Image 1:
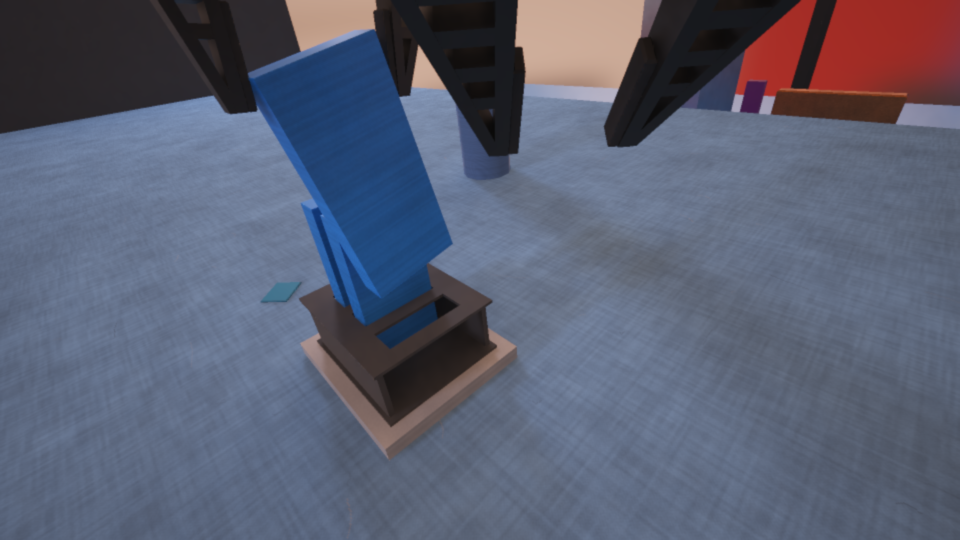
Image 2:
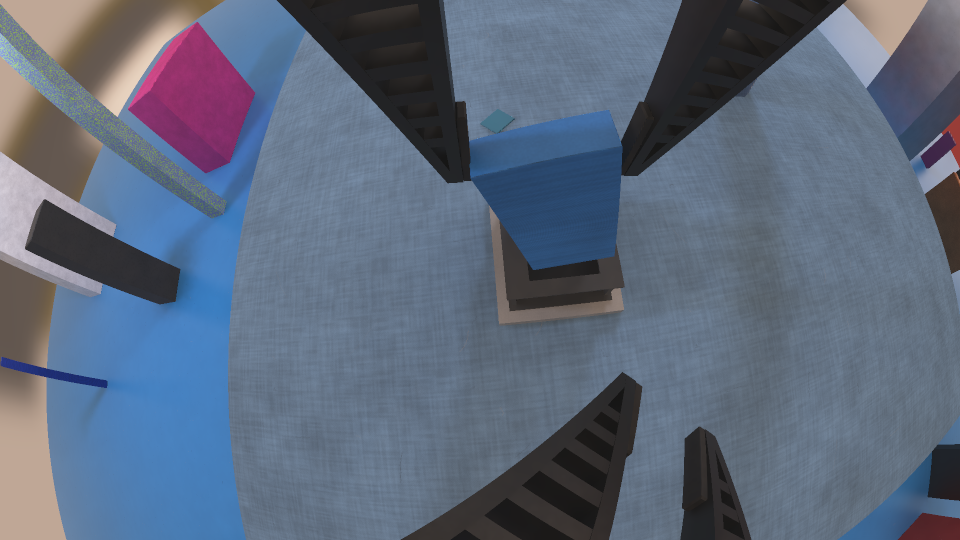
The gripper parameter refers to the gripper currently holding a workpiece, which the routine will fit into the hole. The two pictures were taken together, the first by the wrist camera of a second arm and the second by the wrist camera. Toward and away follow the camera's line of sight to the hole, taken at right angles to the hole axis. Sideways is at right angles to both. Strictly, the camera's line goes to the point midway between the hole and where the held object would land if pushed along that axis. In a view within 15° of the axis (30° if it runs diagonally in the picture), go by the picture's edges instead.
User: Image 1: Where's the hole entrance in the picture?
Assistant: [418, 319]

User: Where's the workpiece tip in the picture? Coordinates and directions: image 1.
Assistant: [410, 264]

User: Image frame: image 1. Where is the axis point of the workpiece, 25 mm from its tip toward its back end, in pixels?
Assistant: [388, 218]

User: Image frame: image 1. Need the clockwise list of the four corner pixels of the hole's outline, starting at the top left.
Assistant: [373, 334], [442, 293], [460, 304], [390, 349]

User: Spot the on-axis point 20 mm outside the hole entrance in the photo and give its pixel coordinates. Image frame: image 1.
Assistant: [410, 285]

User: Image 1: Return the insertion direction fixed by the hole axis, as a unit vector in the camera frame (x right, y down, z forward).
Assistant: [0.09, 0.84, 0.53]

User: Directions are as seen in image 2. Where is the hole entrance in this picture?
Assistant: [563, 265]

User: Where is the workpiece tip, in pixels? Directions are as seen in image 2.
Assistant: [571, 250]

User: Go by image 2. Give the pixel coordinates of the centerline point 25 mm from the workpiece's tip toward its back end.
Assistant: [566, 230]

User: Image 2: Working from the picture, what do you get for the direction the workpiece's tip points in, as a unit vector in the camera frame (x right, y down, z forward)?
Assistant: [0.32, 0.27, 0.91]

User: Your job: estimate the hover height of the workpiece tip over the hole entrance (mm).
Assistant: 32.8

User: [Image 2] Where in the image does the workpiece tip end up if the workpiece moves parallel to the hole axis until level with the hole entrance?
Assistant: [564, 272]

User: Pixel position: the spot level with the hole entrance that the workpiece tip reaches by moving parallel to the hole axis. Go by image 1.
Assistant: [423, 322]

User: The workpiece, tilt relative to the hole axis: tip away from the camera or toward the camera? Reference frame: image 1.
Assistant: Away

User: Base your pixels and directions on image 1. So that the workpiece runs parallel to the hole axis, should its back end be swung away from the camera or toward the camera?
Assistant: Away

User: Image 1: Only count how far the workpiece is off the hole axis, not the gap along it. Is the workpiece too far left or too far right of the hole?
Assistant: right

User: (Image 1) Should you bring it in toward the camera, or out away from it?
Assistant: Out away from it

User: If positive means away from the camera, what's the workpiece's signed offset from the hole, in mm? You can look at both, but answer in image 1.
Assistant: -3.6 mm

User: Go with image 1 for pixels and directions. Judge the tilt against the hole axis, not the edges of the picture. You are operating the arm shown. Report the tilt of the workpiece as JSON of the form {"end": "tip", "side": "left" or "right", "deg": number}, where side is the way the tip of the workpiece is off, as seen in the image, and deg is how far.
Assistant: {"end": "tip", "side": "right", "deg": 10}

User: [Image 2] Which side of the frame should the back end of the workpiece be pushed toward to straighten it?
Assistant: Right

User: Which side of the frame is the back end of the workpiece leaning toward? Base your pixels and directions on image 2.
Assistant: Left
